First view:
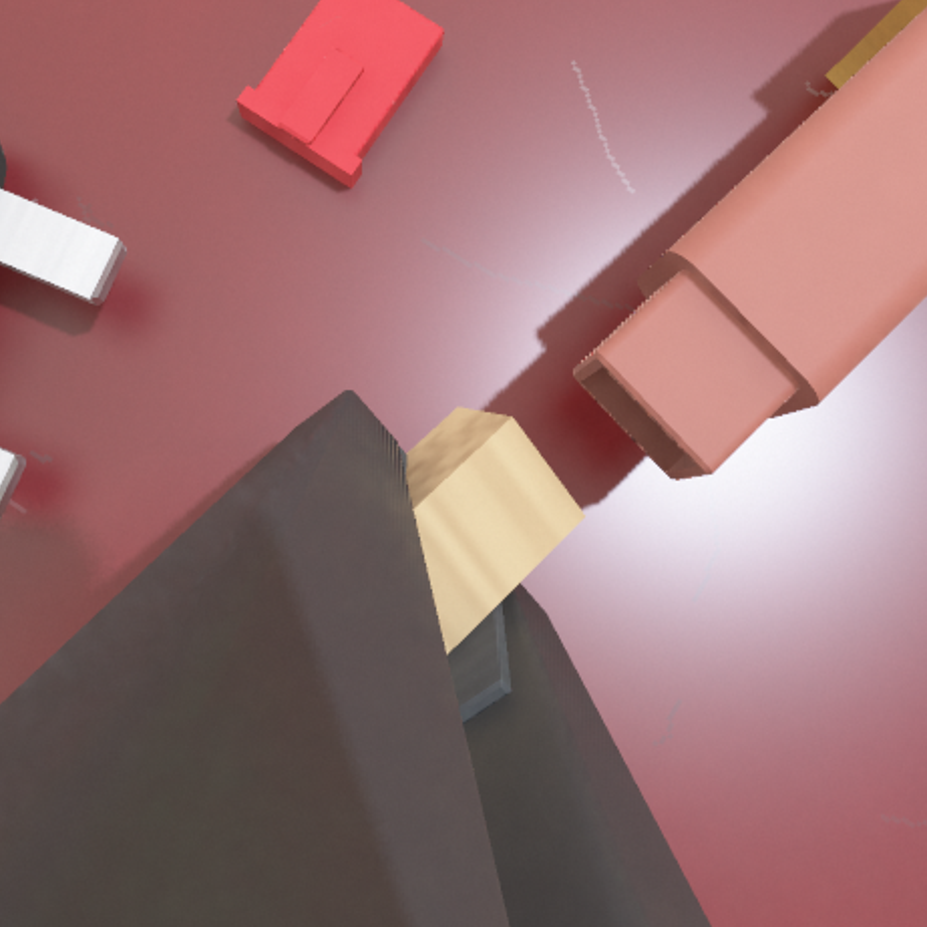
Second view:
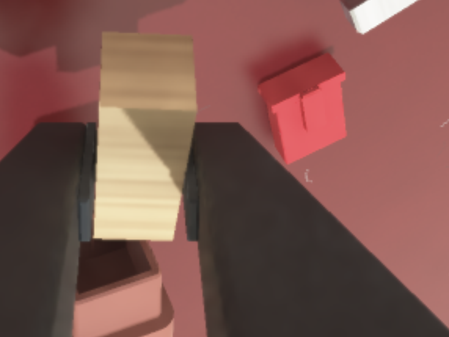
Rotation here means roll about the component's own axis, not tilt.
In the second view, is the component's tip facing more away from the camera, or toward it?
Away

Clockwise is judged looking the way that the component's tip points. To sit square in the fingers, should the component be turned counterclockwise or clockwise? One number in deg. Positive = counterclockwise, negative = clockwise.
0.3

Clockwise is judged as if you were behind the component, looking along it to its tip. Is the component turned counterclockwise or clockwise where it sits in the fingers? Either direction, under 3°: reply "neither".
neither

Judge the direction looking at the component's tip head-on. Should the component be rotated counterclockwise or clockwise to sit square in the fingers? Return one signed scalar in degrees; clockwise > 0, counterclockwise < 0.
0.3
